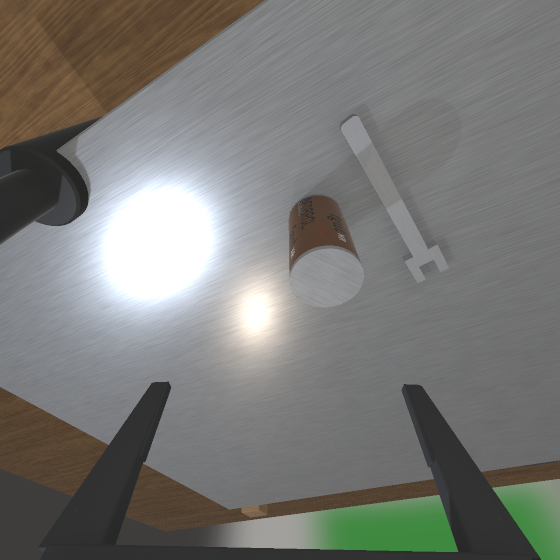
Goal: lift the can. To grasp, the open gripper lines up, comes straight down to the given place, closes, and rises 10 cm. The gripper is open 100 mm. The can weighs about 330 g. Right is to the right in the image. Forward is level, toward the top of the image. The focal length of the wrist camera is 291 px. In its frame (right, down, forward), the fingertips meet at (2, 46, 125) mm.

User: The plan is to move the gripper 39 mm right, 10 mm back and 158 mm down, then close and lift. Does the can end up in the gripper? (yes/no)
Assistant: no

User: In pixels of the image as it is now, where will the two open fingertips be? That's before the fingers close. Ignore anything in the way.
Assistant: (273, 232) and (387, 232)
